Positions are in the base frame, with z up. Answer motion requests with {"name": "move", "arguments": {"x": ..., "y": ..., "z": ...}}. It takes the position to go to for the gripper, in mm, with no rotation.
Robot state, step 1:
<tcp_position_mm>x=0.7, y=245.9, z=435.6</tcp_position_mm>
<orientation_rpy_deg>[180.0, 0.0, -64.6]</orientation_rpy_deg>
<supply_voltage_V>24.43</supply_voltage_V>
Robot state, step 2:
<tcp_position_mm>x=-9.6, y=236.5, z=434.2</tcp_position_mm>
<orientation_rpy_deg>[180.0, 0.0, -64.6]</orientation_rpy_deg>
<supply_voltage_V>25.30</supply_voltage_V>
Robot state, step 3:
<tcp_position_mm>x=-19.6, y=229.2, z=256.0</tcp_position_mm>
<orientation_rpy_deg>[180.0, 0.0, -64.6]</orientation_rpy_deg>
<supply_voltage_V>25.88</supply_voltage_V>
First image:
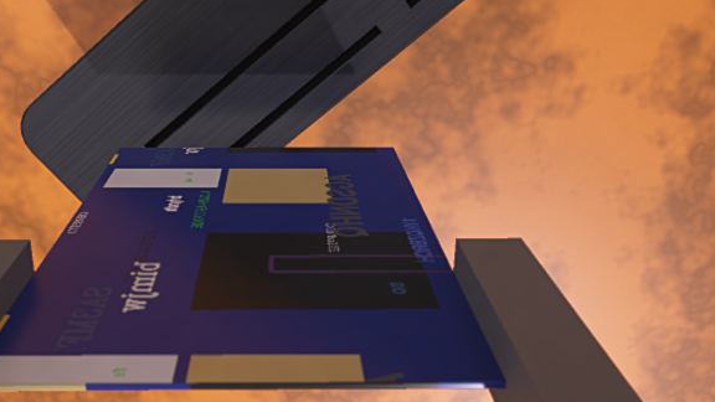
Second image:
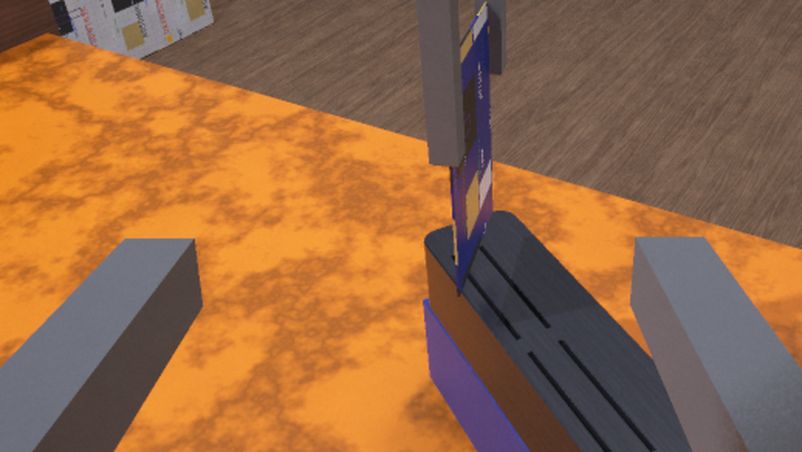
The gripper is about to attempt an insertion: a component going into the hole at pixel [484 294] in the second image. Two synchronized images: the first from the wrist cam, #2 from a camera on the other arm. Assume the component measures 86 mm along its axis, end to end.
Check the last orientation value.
[180.0, 0.0, -64.6]
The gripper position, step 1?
x=0.7, y=245.9, z=435.6
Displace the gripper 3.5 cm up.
{"name": "move", "arguments": {"x": -19.6, "y": 229.2, "z": 291.0}}
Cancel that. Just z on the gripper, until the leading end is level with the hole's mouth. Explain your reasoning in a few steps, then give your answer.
Now at x=-19.6, y=229.2, z=256.0
Move by x=0.0, y=0.0, z=-17.4
x: -19.6 + 0.0 = -19.6
y: 229.2 + 0.0 = 229.2
z: 256.0 - 17.4 = 238.6
So: {"name": "move", "arguments": {"x": -19.6, "y": 229.2, "z": 238.6}}
